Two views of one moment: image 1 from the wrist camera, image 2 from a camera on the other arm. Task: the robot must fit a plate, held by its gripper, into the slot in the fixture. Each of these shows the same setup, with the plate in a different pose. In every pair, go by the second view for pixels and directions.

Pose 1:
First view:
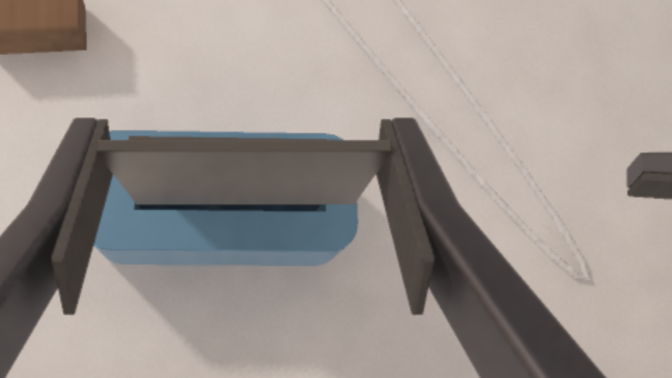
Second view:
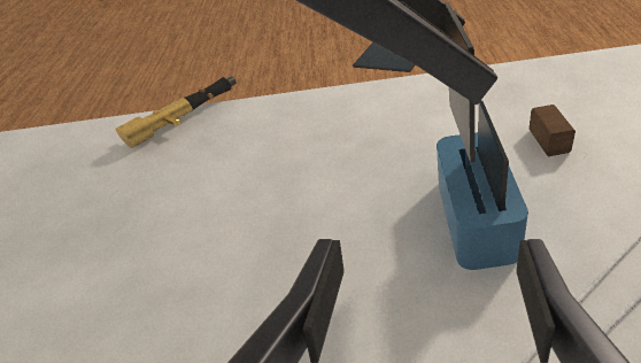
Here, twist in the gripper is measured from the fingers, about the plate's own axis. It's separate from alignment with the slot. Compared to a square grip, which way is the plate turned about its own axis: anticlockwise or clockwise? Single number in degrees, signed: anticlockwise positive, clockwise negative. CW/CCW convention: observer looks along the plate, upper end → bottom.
0.0

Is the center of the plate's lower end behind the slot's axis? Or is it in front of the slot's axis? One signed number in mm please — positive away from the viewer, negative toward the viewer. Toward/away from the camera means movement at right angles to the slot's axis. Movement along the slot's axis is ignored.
-3.5

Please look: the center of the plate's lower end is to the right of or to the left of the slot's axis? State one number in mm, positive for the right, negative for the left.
-4.7

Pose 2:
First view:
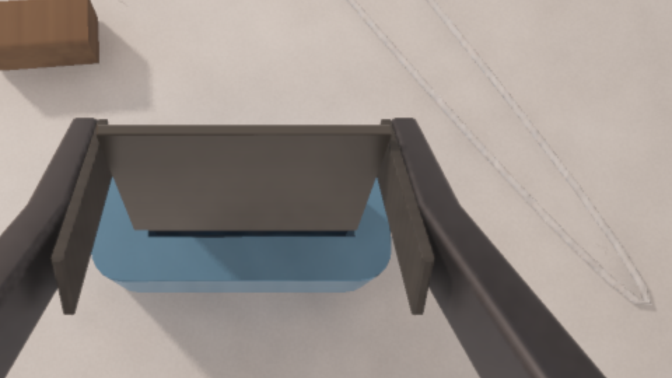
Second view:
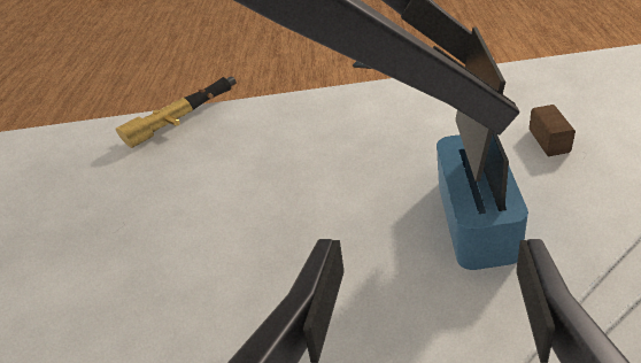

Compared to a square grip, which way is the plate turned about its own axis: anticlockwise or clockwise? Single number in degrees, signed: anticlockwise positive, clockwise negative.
0.0

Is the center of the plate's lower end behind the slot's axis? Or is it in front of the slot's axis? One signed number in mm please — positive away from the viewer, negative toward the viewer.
0.9

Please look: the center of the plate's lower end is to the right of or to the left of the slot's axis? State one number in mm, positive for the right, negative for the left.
-2.4
